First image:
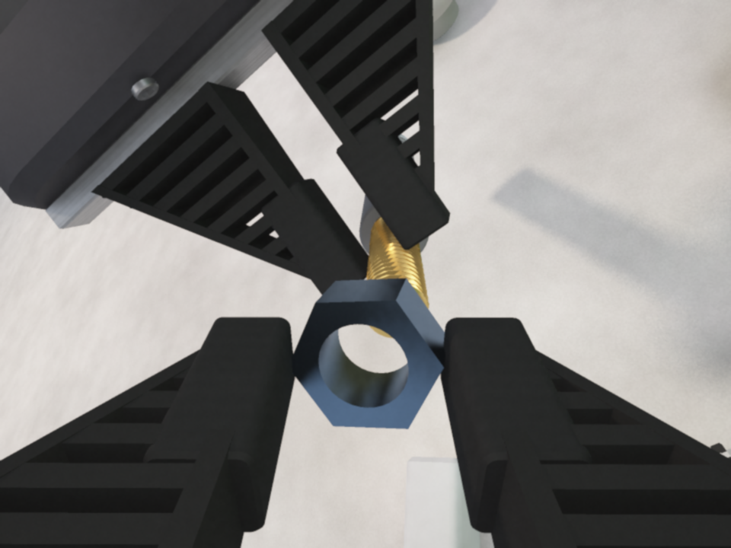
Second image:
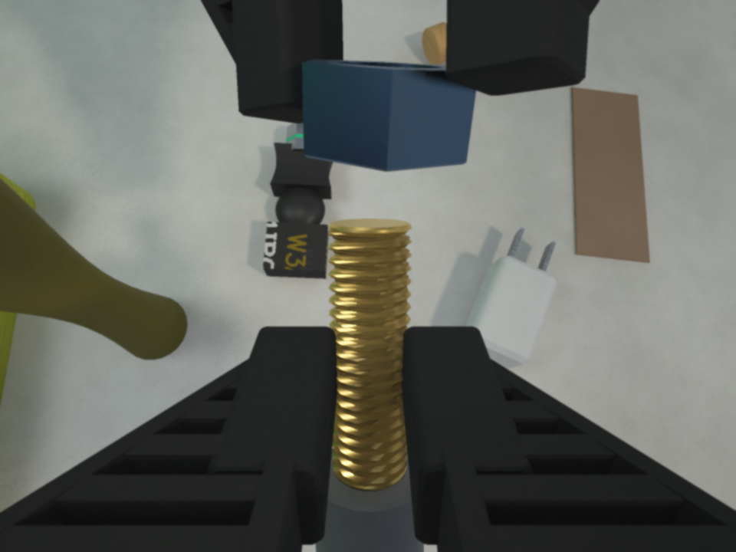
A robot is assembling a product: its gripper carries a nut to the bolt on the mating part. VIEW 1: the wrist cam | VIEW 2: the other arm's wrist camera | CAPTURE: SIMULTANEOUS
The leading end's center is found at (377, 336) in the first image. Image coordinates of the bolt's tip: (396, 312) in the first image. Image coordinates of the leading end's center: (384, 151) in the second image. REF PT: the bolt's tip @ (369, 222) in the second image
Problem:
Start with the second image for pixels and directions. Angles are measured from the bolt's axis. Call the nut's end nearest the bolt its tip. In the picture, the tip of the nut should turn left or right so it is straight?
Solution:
right
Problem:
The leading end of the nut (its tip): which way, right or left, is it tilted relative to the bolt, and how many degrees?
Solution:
Left, 3°
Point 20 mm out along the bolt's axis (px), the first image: (398, 386)
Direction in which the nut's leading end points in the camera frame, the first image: [0.22, -0.29, 0.93]
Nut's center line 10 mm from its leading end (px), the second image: (389, 66)
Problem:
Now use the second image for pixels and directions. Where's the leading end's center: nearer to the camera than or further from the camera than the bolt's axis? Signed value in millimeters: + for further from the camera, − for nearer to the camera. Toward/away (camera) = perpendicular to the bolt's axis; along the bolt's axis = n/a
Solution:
-2.8
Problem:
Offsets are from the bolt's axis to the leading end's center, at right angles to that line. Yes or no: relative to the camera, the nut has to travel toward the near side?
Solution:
No
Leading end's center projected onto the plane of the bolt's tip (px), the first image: (378, 306)
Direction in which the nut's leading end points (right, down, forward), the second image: [-0.05, 0.89, 0.44]
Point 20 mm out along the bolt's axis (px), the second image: (369, 68)
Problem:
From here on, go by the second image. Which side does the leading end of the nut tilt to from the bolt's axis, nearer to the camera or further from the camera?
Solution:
Further
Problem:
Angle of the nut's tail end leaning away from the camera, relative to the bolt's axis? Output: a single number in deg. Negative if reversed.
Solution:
-13
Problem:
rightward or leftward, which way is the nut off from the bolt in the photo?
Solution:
rightward
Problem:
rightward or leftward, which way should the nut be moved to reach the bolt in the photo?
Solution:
leftward
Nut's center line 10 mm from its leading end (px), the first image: (362, 366)
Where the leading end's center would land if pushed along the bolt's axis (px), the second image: (383, 225)
